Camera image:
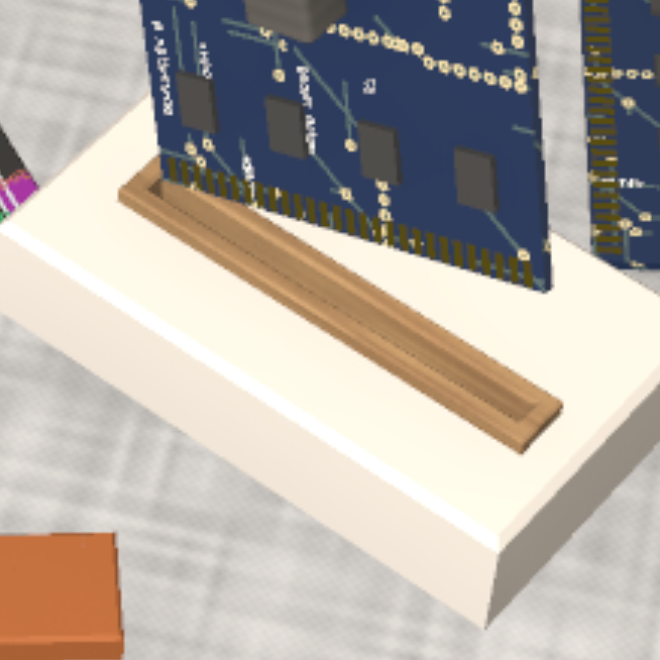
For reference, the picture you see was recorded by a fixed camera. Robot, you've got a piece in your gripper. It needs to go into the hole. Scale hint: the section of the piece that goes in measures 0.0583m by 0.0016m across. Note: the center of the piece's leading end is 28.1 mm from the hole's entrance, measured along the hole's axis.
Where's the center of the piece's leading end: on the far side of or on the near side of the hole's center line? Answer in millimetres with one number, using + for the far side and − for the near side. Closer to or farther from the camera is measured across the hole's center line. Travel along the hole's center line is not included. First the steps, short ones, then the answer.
Lower end at (350, 233), hole at (335, 291)
Gap along the axis ≈ 28.1 mm
Pushed straight in, it lands at (332, 375)
Its miss has a component of 83.6 px to the near side
Scale that way ≈ 5.97 px/mm
Offset = 83.6 / 5.97 = 14.0 mm
Answer: -14.0

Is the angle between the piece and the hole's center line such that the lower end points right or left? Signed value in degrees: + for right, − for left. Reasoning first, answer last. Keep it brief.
Lower end at (350, 233)
20 mm back along its center line: (335, 89)
If it were straight, that would be at (364, 123)
The difference has a component of 32.4 px left
At about 8.43 px/mm, that's 32.4 / 8.43 = 3.8 mm
Its upper end leans asin(3.8 / 20) = 11° that way, so its lower end points right
Answer: 11

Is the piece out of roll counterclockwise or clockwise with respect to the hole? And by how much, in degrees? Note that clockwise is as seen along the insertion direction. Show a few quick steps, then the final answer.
Across its lower end, its midline runs from (172, 180) to (543, 290)
Matched to the hole, that would run from (172, 180) to (543, 290)
So it's rolled about 0°
Answer: 0°

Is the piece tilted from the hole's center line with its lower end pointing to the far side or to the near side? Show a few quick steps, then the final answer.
If it were straight, the piece would be seen about 41° from end-on
It's seen about 60° from end-on
Its upper end leans 60 - 41 = 19° to the far side, so its lower end points to the near side
Answer: near side
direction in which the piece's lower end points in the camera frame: [0.14, 0.86, 0.49]
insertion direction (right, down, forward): [0.01, 0.65, 0.76]
